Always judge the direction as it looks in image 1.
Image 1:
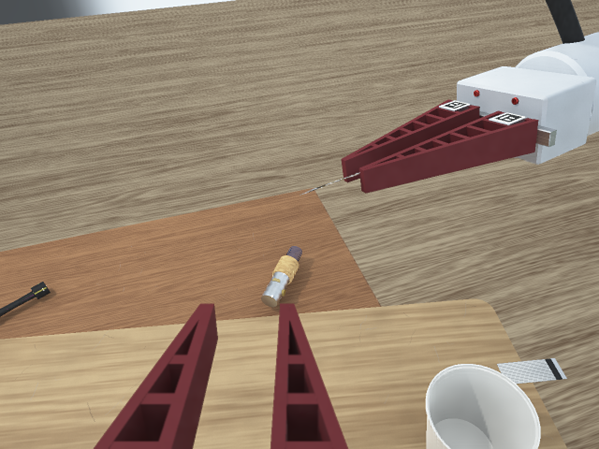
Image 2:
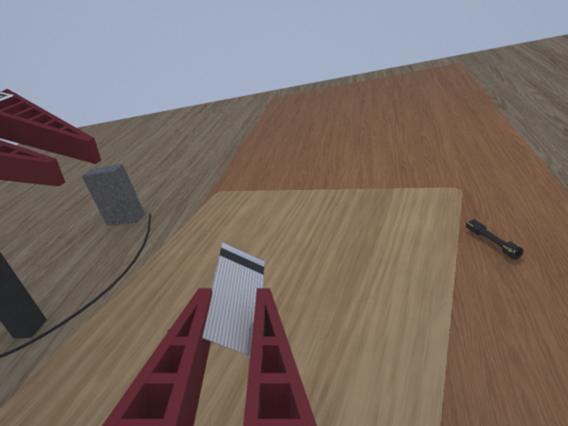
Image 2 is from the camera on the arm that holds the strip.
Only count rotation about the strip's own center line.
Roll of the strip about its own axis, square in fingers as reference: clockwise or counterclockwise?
Counterclockwise

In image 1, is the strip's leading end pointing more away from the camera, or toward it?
Toward
